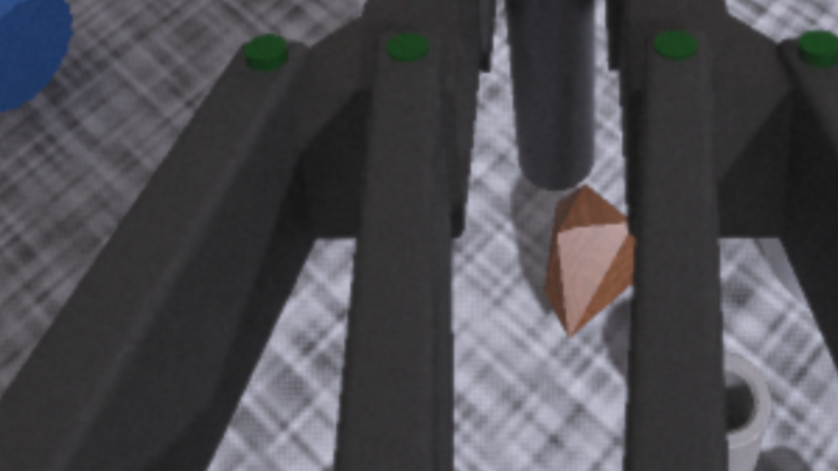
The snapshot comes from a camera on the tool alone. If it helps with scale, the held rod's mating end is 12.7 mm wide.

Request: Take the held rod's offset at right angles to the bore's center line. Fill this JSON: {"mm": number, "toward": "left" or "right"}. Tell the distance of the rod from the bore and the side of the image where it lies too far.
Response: {"mm": 34, "toward": "left"}
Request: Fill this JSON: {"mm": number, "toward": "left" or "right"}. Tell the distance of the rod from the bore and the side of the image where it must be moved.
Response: {"mm": 34, "toward": "right"}
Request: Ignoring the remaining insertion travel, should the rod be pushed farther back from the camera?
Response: No.
